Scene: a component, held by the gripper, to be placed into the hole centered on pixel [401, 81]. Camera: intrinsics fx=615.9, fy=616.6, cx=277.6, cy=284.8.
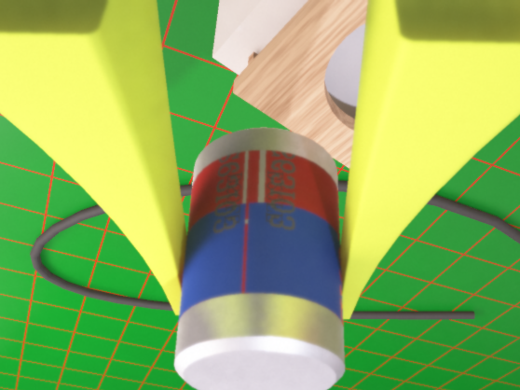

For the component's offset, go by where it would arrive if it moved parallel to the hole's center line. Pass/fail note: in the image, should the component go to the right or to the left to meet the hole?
To the right

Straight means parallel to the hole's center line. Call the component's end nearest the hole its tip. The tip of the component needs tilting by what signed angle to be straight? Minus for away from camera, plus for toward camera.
-5°

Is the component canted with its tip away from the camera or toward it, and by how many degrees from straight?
Tip toward the camera, 5°

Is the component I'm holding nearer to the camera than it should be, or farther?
It's nearer than it should be.
